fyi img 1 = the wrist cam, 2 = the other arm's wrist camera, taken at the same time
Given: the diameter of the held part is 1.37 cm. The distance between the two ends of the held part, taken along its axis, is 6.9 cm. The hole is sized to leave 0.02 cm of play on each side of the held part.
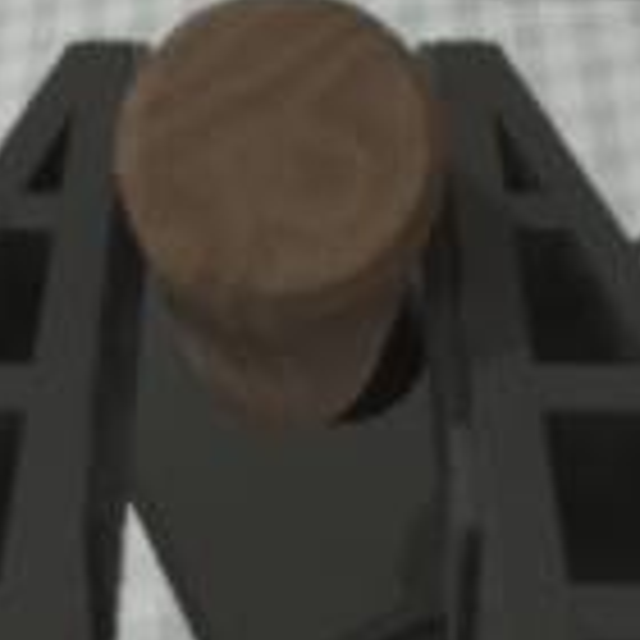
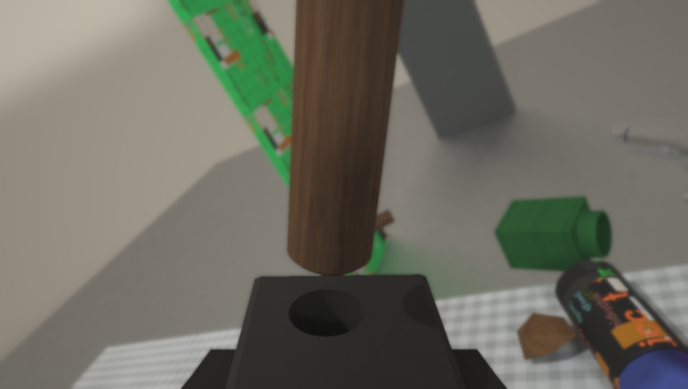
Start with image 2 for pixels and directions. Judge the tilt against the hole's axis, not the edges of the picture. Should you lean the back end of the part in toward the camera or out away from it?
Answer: away

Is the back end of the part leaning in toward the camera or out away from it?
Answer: toward

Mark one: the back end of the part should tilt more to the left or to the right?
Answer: left

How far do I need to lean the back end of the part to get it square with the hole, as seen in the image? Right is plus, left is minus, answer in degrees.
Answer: -4.5°

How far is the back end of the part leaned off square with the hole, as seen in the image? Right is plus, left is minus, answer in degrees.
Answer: 4.5°

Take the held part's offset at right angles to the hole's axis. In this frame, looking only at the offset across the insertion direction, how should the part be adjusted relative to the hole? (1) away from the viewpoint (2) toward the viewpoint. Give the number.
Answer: 1

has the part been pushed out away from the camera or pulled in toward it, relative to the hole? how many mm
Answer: pulled in toward the camera, 5.2 mm
